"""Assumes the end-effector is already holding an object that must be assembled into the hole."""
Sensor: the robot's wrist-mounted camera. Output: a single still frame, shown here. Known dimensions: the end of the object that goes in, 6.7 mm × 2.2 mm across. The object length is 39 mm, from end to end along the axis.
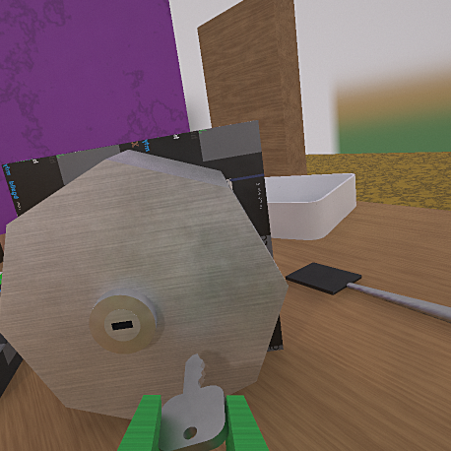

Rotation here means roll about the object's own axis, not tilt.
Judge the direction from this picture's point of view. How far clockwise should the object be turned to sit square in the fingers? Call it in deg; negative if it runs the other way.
22
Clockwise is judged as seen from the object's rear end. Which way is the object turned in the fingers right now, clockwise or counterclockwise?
Counterclockwise
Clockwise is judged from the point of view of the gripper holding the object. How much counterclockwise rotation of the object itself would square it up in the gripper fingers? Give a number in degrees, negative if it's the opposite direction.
-22
